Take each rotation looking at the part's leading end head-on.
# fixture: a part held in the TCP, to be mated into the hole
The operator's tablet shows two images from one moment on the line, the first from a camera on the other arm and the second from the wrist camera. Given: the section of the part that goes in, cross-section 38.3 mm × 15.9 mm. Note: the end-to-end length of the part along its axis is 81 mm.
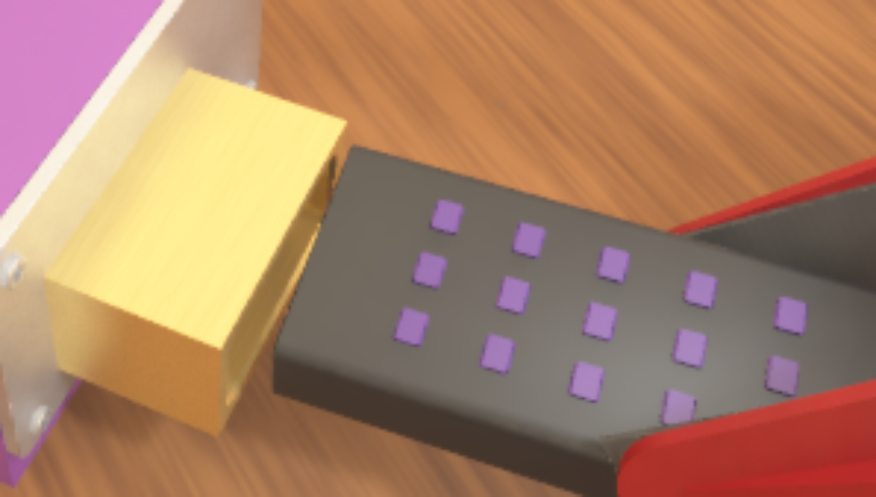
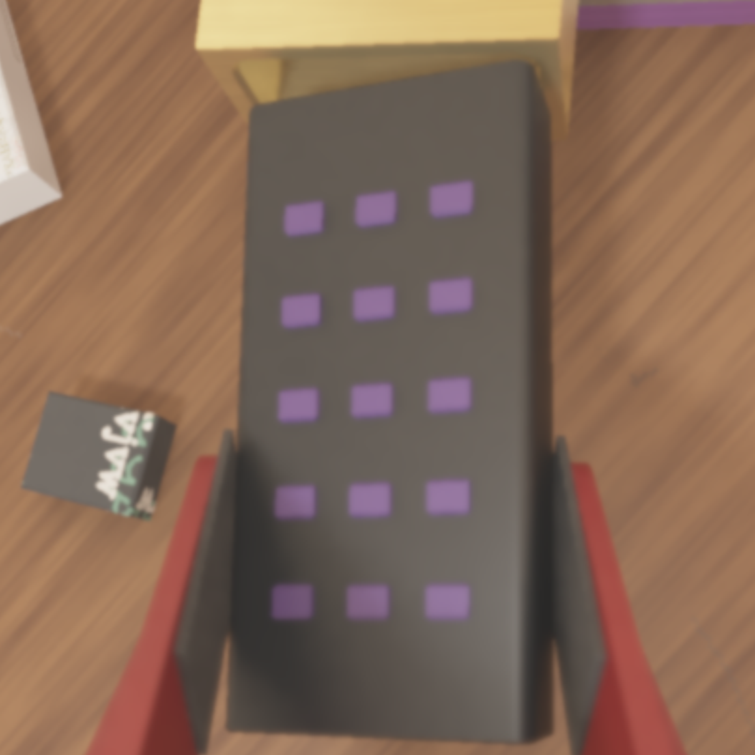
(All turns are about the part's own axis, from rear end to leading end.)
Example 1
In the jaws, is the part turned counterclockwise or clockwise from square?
clockwise
